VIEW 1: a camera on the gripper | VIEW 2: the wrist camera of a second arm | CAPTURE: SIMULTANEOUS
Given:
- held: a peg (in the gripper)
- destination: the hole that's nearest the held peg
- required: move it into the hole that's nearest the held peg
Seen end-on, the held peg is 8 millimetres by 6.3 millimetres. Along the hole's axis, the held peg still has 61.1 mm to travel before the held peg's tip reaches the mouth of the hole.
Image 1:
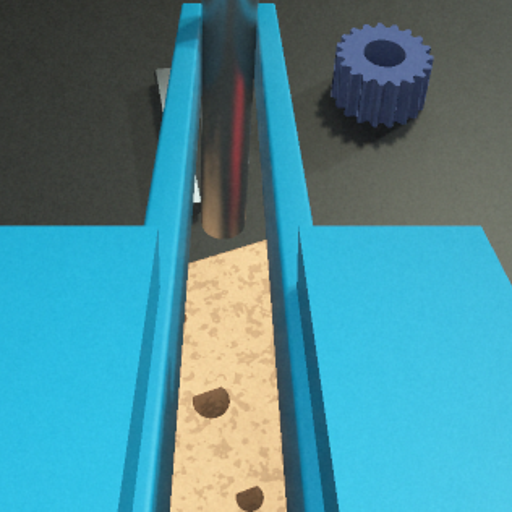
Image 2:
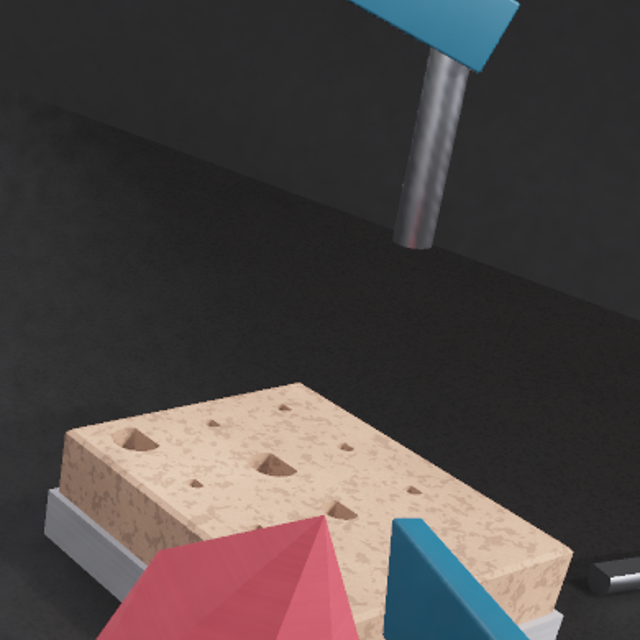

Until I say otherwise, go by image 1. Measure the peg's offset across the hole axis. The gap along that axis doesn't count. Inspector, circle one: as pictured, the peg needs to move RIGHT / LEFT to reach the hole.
Left

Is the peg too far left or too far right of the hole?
right

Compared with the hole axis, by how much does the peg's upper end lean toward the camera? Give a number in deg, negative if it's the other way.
2.3

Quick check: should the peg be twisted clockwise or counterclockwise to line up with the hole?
counterclockwise

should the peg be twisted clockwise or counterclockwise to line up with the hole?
counterclockwise

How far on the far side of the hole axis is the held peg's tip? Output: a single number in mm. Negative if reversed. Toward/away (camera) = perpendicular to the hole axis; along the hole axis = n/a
1.0

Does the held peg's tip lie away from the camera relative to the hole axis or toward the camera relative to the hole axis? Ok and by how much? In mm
Away, 1.0 mm

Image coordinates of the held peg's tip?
(223, 220)

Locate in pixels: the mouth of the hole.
(211, 400)

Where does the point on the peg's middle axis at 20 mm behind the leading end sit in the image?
(225, 146)

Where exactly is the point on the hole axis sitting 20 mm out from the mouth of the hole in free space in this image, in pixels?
(211, 351)

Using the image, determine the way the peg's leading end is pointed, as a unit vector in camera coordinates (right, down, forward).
[-0.02, 0.73, 0.69]

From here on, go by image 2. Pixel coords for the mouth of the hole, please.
(339, 510)

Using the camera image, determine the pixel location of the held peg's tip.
(413, 241)

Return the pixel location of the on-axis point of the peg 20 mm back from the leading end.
(435, 137)

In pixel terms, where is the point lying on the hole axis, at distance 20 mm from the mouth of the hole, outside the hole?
(359, 427)

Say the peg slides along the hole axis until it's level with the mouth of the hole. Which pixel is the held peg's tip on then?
(347, 514)

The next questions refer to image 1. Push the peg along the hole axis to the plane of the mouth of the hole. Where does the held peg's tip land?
(220, 396)

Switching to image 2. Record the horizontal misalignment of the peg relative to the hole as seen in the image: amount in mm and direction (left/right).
1.8 mm right

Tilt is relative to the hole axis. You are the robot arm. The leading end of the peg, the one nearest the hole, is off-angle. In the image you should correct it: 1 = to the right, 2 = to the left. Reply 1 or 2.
2

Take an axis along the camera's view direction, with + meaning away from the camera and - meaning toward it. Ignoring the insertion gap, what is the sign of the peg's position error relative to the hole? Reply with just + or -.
-

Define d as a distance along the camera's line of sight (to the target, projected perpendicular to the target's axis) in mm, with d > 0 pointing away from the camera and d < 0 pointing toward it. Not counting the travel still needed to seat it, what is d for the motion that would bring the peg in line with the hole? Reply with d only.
1.3
